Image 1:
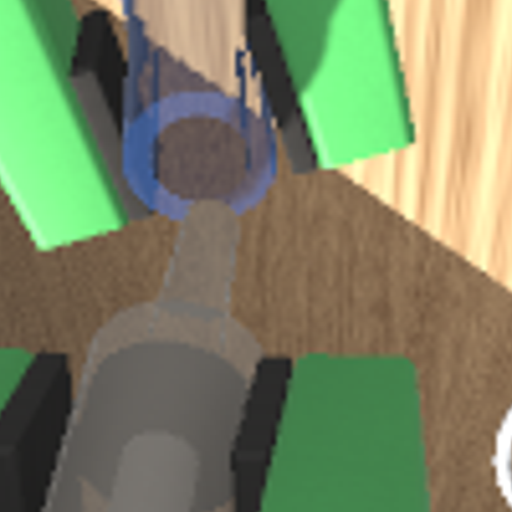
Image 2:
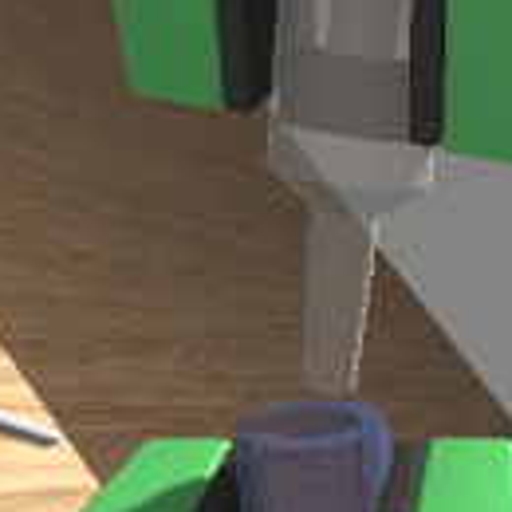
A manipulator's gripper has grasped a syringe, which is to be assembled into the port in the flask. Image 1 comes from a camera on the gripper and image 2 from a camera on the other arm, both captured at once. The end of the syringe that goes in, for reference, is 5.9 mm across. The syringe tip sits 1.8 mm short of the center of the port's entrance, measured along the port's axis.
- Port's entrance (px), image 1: (200,159)
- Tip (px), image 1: (211,221)
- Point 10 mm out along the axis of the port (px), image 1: (201,224)
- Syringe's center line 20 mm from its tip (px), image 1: (178,376)
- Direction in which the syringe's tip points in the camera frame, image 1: [0.03, -0.66, 0.75]
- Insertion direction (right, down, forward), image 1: [-0.11, -0.63, 0.77]
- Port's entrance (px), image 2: (311,422)
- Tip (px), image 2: (328,385)
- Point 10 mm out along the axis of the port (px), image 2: (303,311)
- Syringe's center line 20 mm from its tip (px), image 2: (350,165)
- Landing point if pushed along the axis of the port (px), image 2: (330,404)
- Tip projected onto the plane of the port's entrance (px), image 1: (211,210)
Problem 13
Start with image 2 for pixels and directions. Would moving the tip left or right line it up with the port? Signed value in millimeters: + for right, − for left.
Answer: -1.8
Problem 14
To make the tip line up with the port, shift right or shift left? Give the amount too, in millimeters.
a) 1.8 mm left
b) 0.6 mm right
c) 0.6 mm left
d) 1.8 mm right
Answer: a
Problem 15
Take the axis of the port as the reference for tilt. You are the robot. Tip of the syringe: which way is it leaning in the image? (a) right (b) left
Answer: b
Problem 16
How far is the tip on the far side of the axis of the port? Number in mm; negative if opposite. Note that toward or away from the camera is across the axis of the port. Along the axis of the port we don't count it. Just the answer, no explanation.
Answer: 4.9
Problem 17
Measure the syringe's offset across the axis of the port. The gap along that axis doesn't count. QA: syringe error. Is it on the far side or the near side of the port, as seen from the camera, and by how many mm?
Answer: Far side, 4.9 mm
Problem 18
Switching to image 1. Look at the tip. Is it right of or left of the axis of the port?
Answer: Right
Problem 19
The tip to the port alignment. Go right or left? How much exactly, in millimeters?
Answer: 0.9 mm left
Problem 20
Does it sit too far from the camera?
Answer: Yes.
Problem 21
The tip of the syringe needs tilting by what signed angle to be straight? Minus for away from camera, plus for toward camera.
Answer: -3°
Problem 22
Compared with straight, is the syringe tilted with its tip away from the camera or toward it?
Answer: It's tilted with its tip toward the camera.
